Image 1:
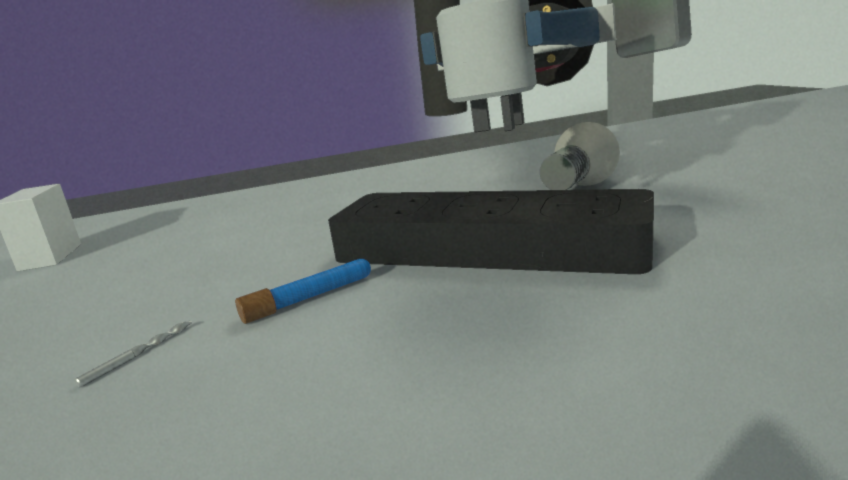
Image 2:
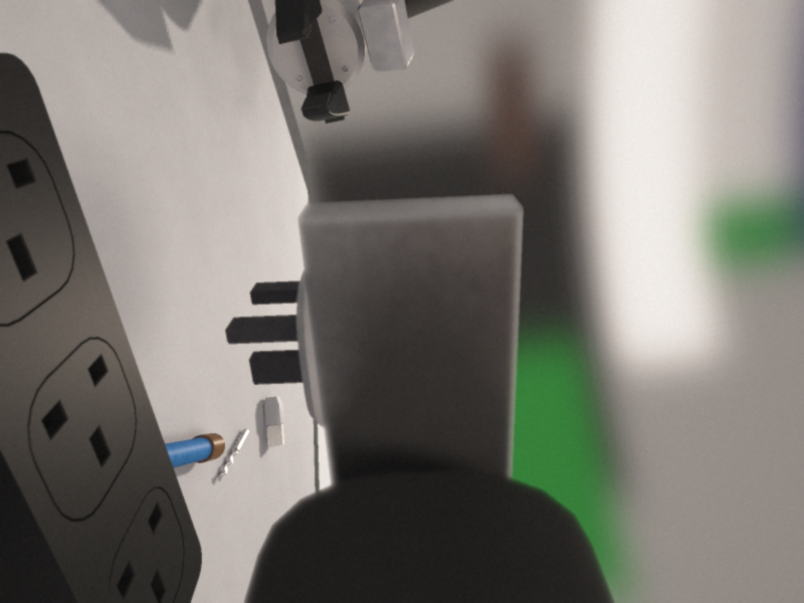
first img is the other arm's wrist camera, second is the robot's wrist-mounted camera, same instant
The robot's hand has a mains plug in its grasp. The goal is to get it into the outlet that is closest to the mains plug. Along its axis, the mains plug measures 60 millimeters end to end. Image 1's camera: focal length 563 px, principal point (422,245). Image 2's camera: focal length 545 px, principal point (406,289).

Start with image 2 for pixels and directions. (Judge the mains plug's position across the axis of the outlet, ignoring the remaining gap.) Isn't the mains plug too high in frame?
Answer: Yes
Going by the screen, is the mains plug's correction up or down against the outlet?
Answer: The correction is down on the screen.
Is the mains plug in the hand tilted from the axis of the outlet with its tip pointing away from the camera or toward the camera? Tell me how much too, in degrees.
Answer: Away, 1°
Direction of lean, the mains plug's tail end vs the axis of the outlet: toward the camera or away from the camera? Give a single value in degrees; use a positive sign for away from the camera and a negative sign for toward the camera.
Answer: -1
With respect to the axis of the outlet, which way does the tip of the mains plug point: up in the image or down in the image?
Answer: Up
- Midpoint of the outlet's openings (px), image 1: (480,205)
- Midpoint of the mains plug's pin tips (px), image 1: (496,129)
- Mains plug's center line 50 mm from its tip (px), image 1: (484,26)
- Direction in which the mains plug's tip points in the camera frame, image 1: [0.16, 0.95, 0.27]
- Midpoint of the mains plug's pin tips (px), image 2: (247,343)
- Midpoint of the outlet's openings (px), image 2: (91,423)
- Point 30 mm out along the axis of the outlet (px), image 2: (205,409)
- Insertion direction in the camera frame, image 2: [-0.99, 0.12, -0.01]
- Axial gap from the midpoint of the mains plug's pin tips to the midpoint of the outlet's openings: 42.7 mm
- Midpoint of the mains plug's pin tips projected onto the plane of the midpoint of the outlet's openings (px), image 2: (85,363)
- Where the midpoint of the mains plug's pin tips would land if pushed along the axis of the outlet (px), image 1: (502,209)
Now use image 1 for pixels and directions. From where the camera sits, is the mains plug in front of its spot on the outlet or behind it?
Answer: in front
